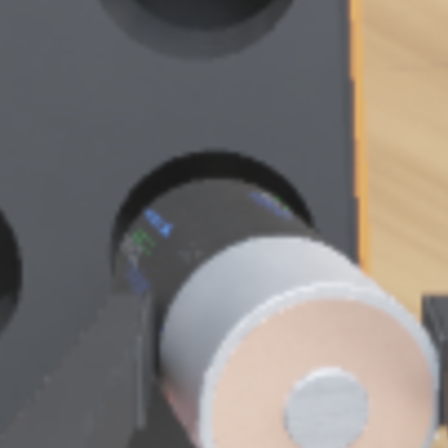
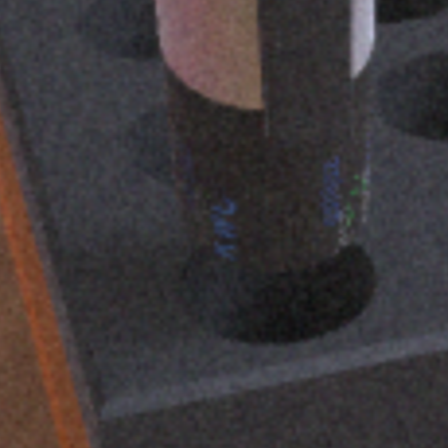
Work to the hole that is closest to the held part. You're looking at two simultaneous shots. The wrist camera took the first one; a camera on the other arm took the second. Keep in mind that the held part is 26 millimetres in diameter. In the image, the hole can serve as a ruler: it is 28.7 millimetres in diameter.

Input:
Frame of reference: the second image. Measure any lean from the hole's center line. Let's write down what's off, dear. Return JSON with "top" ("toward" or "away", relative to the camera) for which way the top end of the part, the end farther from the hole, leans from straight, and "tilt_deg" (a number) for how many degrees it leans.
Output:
{"top": "toward", "tilt_deg": 15}
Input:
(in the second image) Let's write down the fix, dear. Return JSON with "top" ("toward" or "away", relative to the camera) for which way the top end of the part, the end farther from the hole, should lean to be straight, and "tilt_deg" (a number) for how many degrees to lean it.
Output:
{"top": "away", "tilt_deg": 15}
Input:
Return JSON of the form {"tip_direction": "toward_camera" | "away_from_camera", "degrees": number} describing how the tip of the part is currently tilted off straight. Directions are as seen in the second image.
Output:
{"tip_direction": "away_from_camera", "degrees": 15}
